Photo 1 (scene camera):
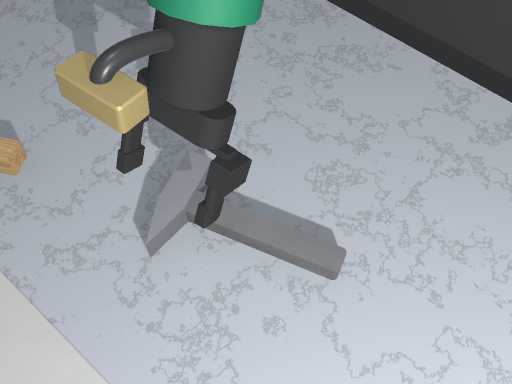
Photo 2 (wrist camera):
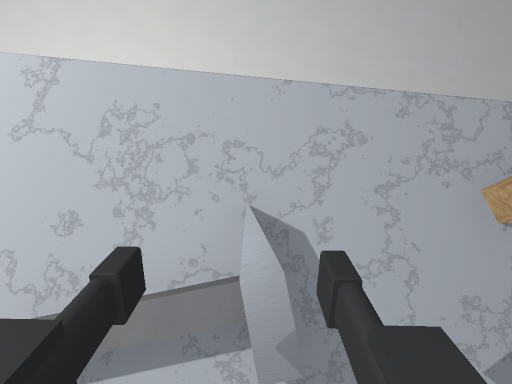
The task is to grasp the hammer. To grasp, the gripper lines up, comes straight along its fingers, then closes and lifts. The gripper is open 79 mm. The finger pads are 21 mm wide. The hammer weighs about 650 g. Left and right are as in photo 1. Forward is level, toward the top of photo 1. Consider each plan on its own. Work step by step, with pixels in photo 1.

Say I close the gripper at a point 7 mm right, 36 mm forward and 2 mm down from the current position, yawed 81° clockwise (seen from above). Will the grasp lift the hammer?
Open fingertips: (155, 192) and (200, 129)
Their height above the table: 80 mm
Way in: clear.
Between the pads: nothing. They close 51 mm short of it.
Answer: No

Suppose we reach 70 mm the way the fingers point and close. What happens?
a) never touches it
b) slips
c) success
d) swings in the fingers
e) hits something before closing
Open fingertips: (126, 225) and (187, 270)
Their height above the table: 19 mm
Way in: clear.
The fingers overlap it by 16 mm from their tips.
Width at the pads: 14 mm
Once gripped, the pads press on it about 20° from head-on.
Weight: about 650 g
Center of mass: (188, 199)
That's more twist than the pads can resist.
Answer: d

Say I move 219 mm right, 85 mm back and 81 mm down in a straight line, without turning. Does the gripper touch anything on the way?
Path of the gripper's tip: (166, 192) to (407, 314)
Height above the table: 82 mm to 1 mm
After 172 mm, a finger hits the hammer at (304, 248).
Answer: Yes.
